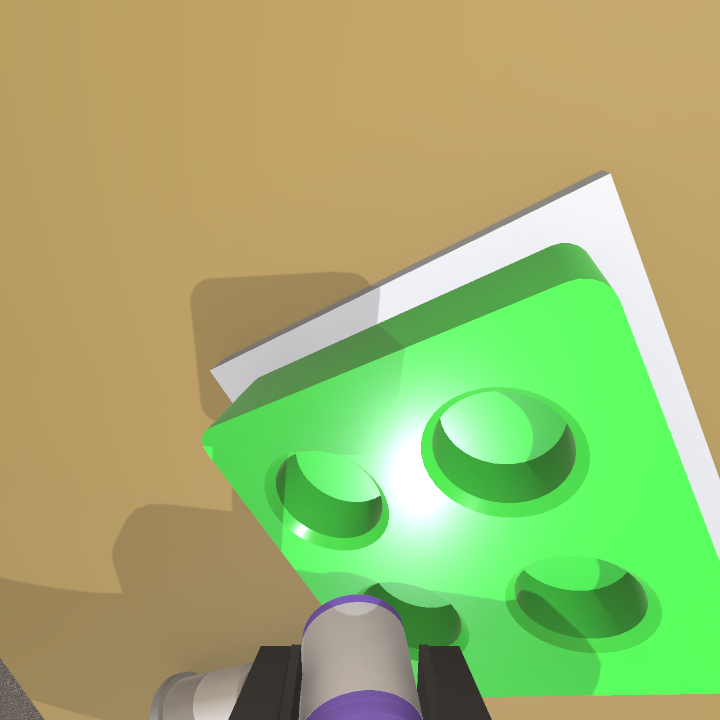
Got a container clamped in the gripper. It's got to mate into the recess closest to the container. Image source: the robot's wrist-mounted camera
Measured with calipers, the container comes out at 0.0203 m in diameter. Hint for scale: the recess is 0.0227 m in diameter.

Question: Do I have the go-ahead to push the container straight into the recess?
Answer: Not yet. Swing the container's tail end 19 deg left and 14 deg away from the camera, pivoting on its leading end. Shift the container 11 mm right and 5 mm away from the camera. Then push it straight in.

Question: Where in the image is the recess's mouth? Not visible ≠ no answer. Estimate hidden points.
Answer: (408, 623)

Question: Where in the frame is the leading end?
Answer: (352, 627)

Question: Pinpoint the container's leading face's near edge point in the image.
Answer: (356, 594)

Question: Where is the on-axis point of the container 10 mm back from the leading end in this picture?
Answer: (356, 673)

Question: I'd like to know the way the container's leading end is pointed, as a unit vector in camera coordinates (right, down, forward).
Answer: [-0.09, -0.28, 0.96]

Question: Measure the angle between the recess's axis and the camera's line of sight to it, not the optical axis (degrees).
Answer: 58

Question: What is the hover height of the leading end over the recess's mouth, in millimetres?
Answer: 8

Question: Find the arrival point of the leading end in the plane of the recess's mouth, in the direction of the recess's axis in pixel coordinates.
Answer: (362, 593)
